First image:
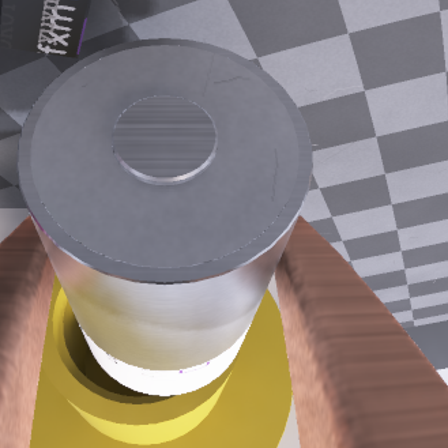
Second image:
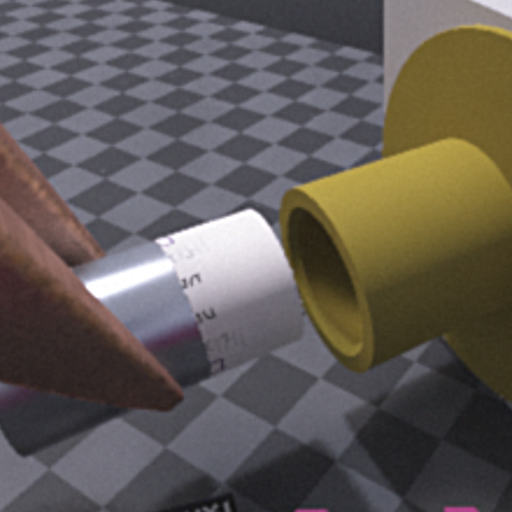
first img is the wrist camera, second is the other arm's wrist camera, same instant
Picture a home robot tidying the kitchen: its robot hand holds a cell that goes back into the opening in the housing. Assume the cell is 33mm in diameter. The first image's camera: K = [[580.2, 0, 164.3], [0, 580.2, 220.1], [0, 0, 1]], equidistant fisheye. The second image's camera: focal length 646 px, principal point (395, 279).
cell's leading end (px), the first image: (164, 316)
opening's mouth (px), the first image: (137, 319)
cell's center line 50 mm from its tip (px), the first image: (164, 192)
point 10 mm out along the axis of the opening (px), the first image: (135, 304)
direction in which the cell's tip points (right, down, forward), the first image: [0.00, 0.46, 0.89]
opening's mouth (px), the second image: (322, 282)
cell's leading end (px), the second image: (273, 275)
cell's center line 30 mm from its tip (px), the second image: (147, 323)
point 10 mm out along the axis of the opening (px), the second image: (284, 297)
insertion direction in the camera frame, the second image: [0.84, -0.35, 0.42]
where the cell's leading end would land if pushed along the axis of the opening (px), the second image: (310, 261)
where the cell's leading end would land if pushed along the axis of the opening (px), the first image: (164, 330)
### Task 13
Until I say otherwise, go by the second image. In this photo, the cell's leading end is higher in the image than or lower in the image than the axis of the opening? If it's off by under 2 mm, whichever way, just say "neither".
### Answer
higher
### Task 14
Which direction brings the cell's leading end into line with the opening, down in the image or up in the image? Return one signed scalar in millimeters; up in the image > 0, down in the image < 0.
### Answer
-5.8
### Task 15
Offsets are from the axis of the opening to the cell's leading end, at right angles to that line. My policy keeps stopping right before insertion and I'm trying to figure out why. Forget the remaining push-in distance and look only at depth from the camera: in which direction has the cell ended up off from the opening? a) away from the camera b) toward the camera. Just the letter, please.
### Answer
a
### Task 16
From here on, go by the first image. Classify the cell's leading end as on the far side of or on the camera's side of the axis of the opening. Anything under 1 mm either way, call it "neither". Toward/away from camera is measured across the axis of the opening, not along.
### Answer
camera's side
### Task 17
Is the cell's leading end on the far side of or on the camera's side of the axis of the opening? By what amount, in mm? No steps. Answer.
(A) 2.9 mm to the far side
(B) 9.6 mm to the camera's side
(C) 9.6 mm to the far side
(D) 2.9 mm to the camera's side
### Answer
D
